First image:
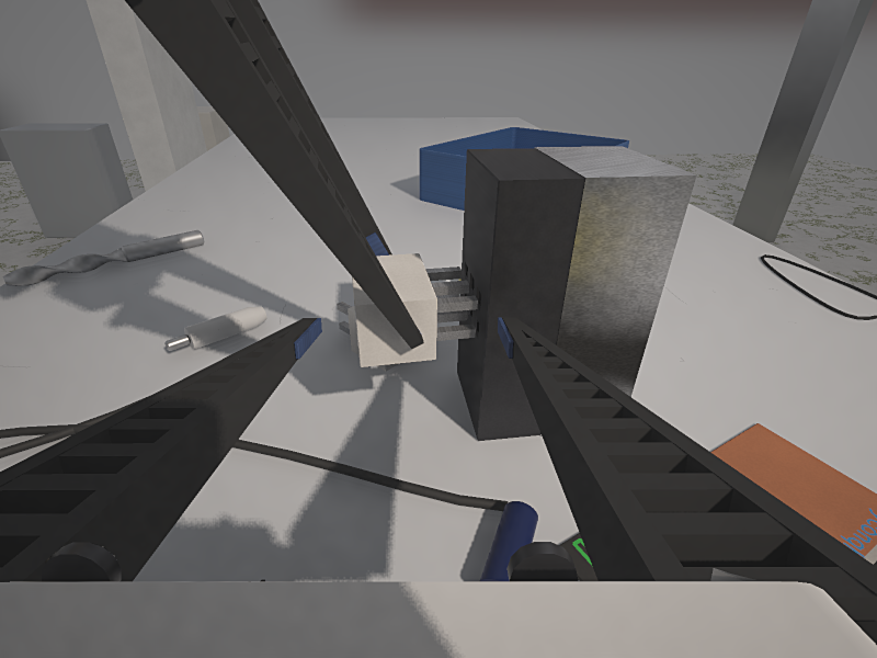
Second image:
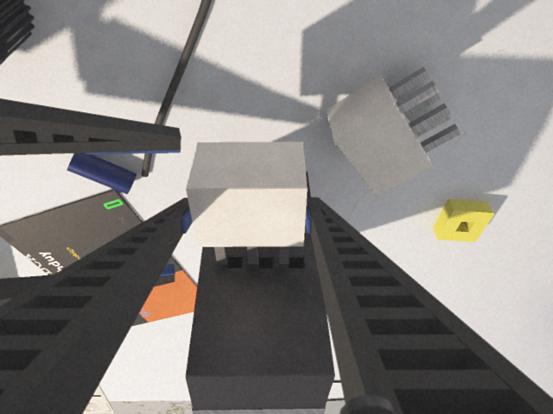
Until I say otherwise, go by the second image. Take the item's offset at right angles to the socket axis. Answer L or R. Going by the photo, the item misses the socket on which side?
L
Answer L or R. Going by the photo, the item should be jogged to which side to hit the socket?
R
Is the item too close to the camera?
Yes.
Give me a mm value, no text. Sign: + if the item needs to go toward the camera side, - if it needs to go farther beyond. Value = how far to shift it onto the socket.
-1.8
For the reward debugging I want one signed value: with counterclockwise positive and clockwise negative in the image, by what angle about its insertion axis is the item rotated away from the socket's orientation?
-2°
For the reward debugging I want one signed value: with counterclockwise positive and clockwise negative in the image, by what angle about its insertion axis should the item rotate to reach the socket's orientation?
2°
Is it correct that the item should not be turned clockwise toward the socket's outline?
Yes
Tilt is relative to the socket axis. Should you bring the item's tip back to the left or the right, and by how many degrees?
The left, 3°
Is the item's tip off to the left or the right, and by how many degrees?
The right, 3°
